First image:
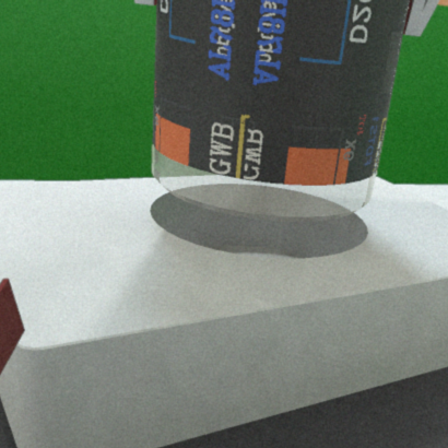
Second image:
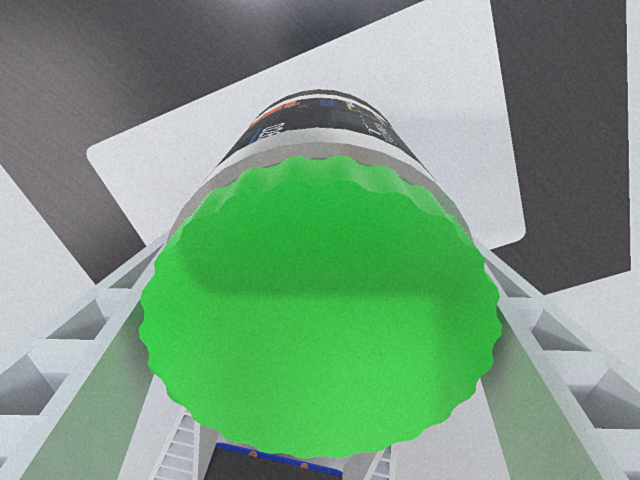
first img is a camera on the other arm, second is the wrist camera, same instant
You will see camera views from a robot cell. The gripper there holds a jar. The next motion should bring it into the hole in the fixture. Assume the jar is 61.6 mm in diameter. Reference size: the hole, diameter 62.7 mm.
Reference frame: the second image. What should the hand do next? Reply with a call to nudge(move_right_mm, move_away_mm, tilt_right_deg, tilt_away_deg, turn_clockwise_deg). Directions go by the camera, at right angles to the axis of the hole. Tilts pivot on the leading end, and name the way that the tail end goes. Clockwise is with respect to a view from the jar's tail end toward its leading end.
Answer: nudge(0.2, 0.2, 0, -1, 0)

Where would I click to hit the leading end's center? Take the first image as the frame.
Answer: [263, 185]

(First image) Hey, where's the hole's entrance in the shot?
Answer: [260, 215]

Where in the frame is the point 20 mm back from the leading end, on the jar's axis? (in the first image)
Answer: [270, 113]

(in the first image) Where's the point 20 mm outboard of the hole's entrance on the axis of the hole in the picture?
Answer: [267, 146]

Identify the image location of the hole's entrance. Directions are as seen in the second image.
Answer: [320, 180]

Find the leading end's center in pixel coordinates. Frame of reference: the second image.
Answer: [319, 188]

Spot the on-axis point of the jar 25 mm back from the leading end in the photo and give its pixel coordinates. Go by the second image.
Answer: [319, 217]

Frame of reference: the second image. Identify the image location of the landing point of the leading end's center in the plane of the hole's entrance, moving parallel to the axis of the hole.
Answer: [320, 179]

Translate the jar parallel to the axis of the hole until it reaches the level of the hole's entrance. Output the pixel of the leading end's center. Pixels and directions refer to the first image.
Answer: [260, 215]
